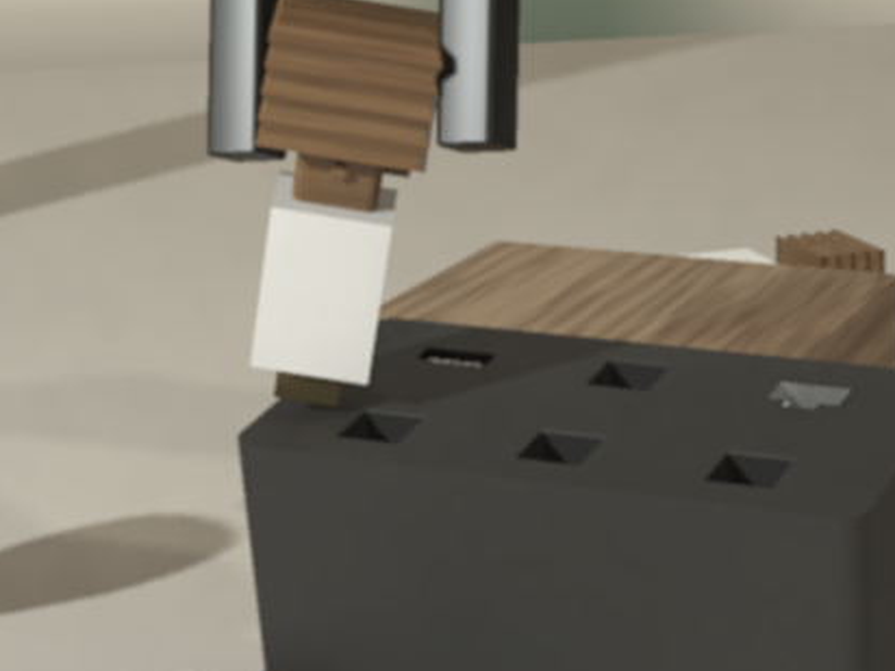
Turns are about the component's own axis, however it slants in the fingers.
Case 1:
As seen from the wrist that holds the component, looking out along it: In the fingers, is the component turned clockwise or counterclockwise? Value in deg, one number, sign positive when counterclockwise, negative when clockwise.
22
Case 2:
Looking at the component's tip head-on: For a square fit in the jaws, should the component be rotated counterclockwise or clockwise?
counterclockwise
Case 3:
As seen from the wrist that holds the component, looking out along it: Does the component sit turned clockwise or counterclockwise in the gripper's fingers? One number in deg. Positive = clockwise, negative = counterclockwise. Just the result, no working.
-22
